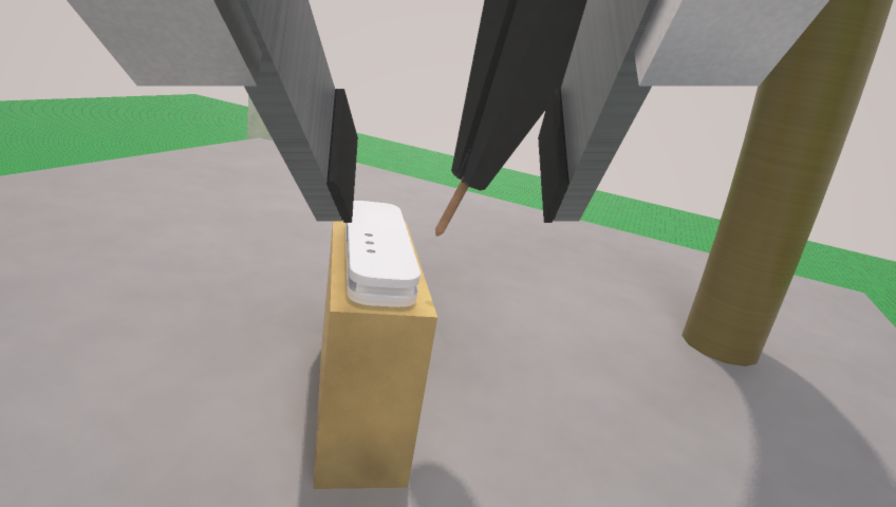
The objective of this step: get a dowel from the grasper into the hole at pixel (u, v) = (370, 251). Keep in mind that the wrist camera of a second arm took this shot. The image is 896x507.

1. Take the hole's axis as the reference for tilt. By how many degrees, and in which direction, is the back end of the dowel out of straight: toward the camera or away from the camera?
5°, away from the camera
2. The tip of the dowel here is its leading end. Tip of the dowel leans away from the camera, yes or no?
No
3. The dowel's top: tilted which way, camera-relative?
Away from the camera.
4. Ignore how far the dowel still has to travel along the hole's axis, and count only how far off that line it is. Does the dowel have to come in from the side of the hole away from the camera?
No
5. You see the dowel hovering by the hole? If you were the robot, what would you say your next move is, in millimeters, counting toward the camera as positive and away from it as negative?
-9.5 mm
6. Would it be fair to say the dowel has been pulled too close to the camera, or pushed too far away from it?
pulled
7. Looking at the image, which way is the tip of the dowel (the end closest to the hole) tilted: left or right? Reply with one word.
left
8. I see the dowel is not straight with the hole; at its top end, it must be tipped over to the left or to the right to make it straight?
It must be tipped to the left.
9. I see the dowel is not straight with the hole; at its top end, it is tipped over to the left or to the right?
It is tipped to the right.
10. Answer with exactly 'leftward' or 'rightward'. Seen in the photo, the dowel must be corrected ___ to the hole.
leftward
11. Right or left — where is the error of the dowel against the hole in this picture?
Right
